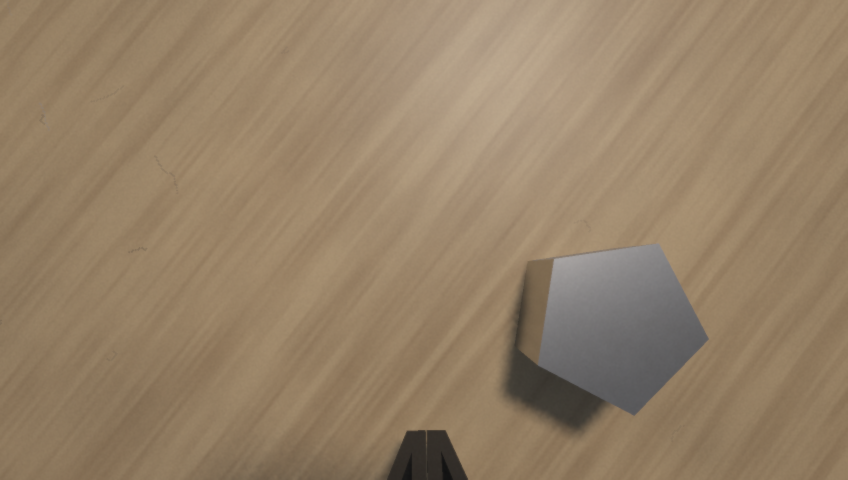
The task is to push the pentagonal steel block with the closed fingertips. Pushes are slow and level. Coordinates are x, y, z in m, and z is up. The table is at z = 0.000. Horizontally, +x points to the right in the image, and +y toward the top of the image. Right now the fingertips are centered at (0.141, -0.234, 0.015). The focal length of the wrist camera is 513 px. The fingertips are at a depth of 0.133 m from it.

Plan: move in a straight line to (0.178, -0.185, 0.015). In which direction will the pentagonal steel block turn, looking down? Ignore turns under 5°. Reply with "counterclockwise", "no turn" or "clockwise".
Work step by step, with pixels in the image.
The push goes from (426, 454) to (565, 266).
In the image, it goes mostly up.
The center of mass is at (596, 317).
The push's line passes left of the center of mass.
Pushing up, left of the center of mass, turns it clockwise.
Answer: clockwise
